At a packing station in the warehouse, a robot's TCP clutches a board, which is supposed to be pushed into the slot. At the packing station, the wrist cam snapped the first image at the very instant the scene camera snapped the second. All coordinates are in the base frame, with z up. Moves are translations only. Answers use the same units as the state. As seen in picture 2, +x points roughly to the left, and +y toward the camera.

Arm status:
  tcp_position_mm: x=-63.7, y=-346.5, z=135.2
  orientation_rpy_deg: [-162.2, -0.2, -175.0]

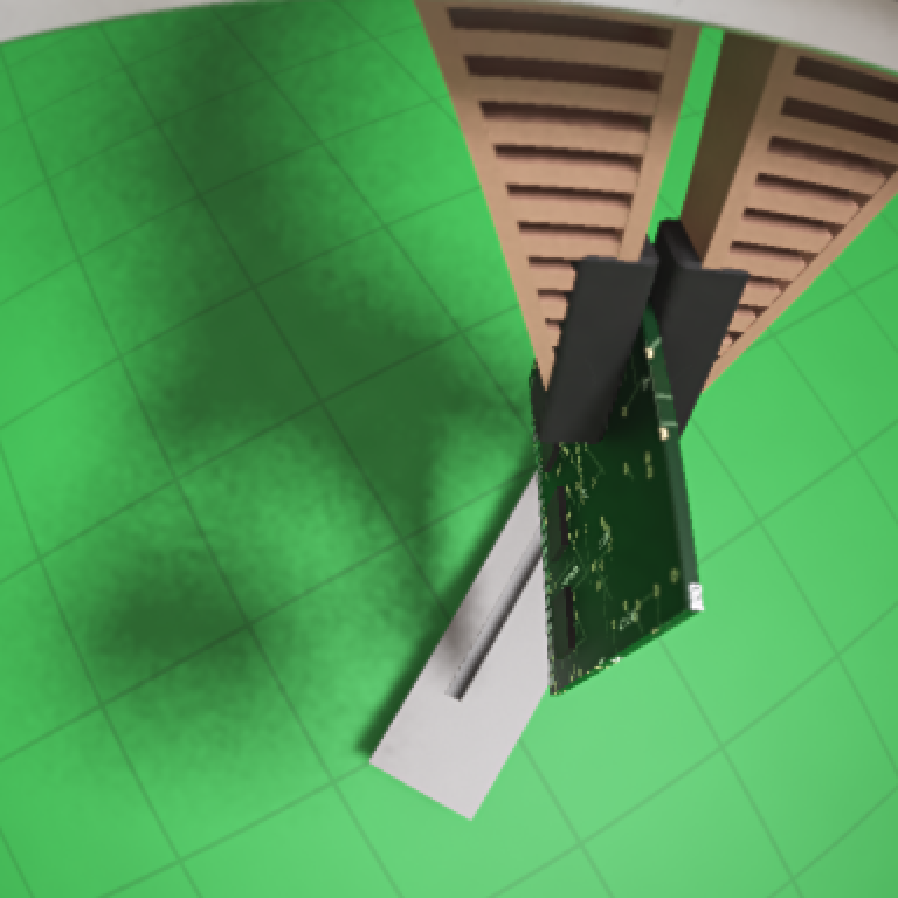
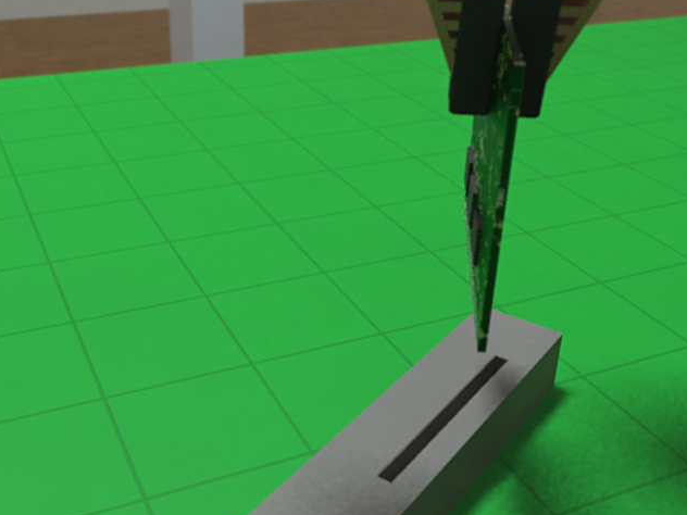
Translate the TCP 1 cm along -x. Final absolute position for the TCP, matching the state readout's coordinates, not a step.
x=-73.7, y=-346.5, z=135.2
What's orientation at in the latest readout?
[-162.2, -0.2, -175.0]
